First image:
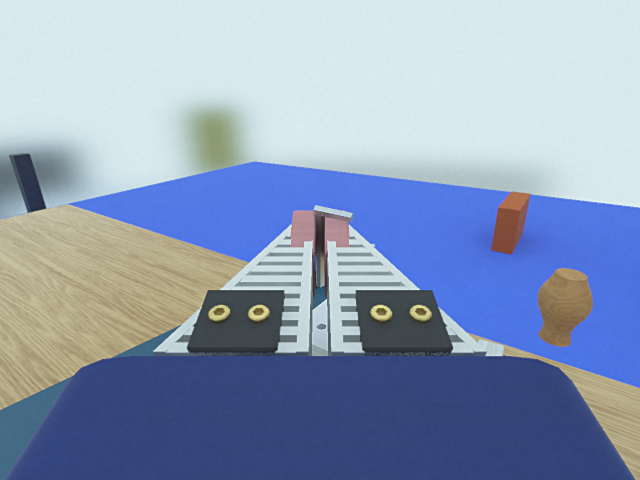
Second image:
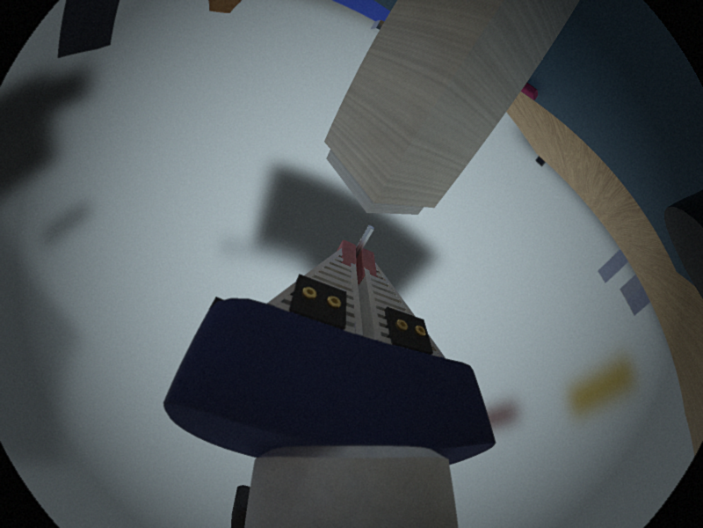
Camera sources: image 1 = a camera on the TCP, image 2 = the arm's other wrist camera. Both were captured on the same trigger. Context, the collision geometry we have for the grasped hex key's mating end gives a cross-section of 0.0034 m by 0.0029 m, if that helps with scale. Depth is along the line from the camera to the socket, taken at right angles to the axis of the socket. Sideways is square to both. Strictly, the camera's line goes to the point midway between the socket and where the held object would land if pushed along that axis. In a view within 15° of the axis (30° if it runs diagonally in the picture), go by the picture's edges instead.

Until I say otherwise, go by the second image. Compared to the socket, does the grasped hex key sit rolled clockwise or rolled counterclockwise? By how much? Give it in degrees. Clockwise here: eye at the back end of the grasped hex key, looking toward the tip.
Unclear from this view: probably between 23 deg clockwise and 19 deg counterclockwise. I'd look again from closer, or from another side.

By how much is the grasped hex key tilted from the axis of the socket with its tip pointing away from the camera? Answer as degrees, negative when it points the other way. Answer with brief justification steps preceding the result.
Tip at (371, 227)
10 mm back along its center line: (361, 243)
If it were straight, that would be at (362, 241)
The difference has a component of 2.5 px towards the camera
At about 1.21 px/mm, that's 2.5 / 1.21 = 2.1 mm
Its back end leans asin(2.1 / 10) = 12° that way, so its tip points away from the camera
Answer: +12

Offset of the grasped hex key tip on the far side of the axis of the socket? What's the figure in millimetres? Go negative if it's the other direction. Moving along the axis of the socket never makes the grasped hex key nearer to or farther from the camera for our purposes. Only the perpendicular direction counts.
+0.1
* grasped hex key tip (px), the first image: (320, 284)
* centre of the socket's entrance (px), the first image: (321, 326)
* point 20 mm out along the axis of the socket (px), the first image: (320, 280)
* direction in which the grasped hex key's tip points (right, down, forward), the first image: [0.00, 0.83, 0.56]
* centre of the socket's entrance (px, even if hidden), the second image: (390, 197)
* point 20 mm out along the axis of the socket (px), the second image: (369, 229)
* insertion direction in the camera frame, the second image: [0.41, -0.62, -0.67]
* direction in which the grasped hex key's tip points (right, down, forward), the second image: [0.44, -0.74, -0.50]
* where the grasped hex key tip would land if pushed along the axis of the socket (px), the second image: (390, 197)
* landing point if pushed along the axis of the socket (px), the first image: (321, 326)

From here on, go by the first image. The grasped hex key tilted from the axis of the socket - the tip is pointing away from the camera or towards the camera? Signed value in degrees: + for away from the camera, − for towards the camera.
+12
